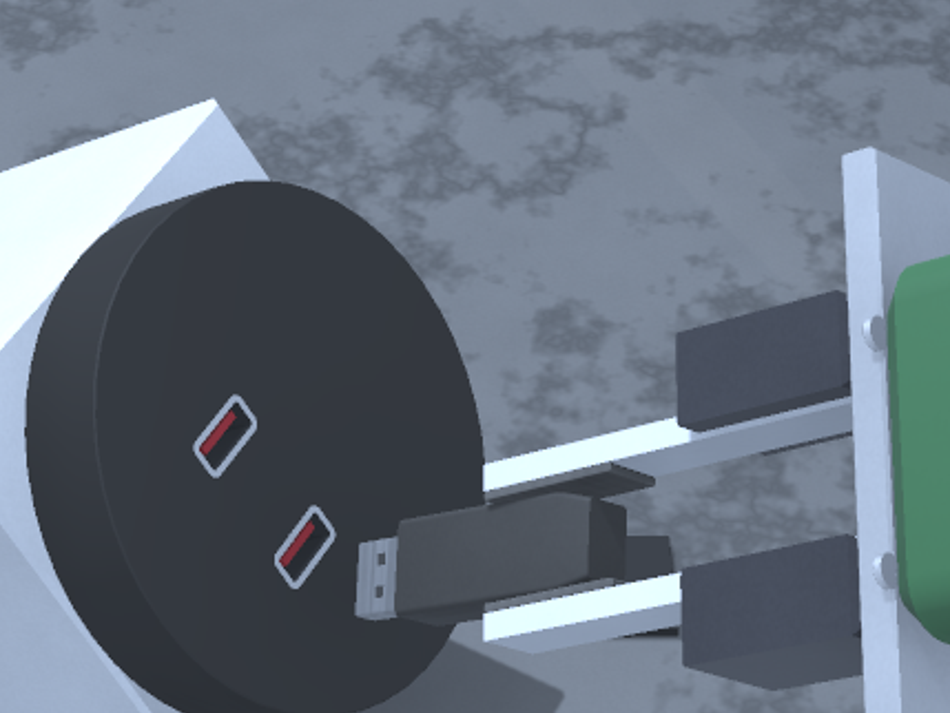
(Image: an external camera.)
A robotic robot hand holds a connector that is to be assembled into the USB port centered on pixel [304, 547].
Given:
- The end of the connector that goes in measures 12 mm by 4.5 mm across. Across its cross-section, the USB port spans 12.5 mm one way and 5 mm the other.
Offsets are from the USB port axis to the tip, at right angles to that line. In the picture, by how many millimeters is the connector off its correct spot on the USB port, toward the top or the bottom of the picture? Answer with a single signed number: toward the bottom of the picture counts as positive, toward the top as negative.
+7 mm
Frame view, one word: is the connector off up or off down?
down
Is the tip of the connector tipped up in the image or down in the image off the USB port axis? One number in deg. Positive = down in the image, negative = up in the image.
-1
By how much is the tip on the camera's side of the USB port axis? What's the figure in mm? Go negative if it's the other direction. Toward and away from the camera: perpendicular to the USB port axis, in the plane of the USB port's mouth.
-6
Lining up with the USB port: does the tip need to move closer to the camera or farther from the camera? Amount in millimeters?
closer, 6 mm
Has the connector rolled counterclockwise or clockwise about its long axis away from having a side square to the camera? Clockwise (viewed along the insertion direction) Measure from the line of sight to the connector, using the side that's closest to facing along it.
clockwise
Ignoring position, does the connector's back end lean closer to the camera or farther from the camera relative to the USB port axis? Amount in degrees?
closer, 2°
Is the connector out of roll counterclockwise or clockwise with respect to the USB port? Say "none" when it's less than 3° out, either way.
counterclockwise
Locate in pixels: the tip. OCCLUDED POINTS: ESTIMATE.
(366, 582)
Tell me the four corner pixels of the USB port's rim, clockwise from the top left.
(314, 510), (331, 533), (294, 583), (278, 560)
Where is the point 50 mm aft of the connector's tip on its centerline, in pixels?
(591, 544)
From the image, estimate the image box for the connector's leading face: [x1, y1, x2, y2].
[354, 543, 378, 621]
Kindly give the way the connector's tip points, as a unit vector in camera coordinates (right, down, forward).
[-0.68, 0.21, 0.71]
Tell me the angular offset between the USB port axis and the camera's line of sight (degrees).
45°
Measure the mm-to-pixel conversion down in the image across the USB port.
6.2
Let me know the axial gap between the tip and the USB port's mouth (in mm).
7 mm
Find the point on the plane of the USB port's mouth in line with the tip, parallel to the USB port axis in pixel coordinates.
(337, 587)
